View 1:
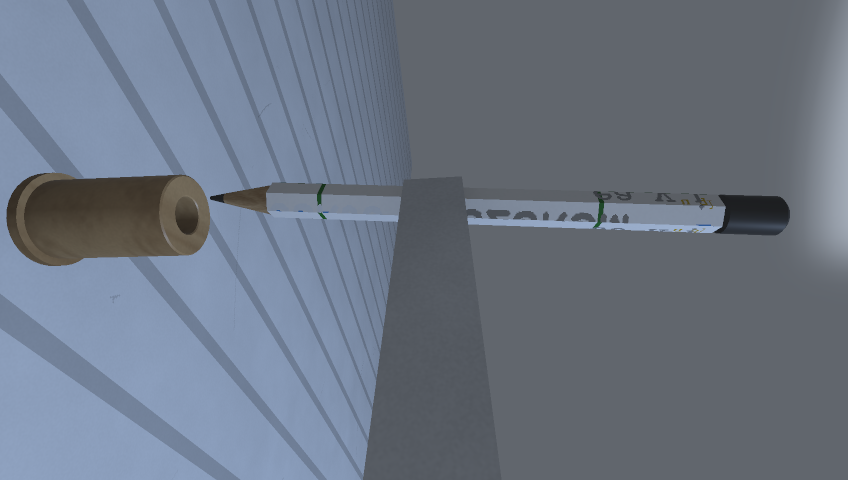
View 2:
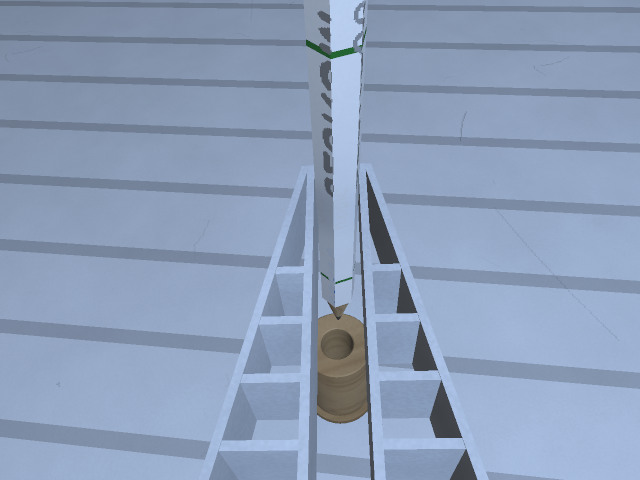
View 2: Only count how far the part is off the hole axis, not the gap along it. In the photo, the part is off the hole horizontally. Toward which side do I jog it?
The left side
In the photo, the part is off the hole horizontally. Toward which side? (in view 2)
The right side
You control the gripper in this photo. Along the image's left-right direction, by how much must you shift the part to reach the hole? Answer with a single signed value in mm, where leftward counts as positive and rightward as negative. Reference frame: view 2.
+1 mm
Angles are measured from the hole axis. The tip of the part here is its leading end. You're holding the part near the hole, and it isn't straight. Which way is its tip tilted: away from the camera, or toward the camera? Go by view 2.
away
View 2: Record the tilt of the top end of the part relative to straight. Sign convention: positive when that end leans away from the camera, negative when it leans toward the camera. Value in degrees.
-4°
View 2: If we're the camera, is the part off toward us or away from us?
away from us
